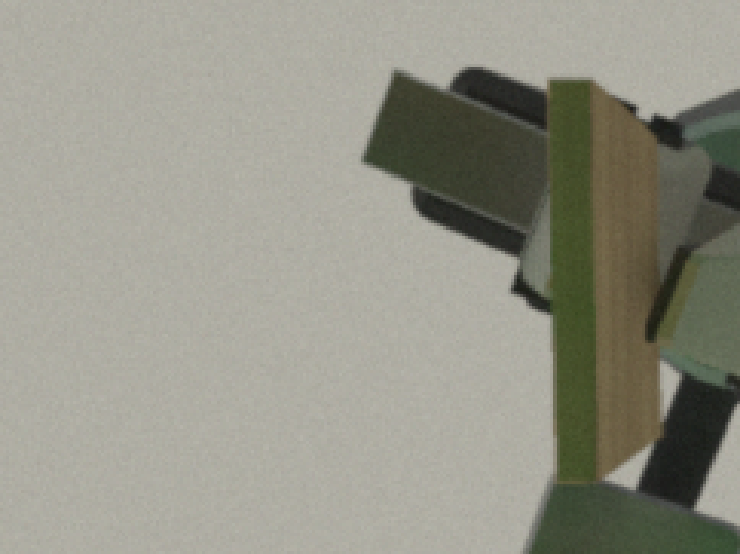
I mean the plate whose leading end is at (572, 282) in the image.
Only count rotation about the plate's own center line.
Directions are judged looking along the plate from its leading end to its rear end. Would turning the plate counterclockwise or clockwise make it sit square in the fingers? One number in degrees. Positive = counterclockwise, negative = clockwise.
-23

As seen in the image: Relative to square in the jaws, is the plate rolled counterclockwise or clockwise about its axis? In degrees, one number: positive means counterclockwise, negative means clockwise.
23

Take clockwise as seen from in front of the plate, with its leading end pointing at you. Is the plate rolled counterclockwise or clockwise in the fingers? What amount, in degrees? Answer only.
Counterclockwise, 23°
